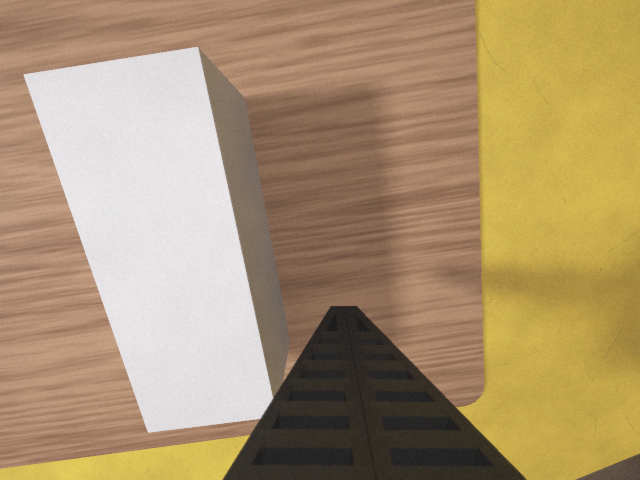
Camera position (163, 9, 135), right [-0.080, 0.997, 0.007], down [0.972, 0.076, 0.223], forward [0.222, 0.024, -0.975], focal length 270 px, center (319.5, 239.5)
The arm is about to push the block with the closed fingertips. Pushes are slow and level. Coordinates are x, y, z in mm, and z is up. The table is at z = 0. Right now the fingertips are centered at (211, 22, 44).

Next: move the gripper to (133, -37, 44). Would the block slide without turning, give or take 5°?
No.

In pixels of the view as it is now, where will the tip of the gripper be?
(172, 64)

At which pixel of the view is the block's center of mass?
(200, 251)

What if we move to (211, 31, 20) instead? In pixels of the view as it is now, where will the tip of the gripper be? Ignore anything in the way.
(358, 289)

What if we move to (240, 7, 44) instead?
(297, 379)

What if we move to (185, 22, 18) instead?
(343, 232)

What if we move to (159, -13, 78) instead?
(208, 153)

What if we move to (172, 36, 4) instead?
(372, 203)

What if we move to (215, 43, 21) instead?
(384, 302)

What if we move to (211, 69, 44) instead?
(468, 323)
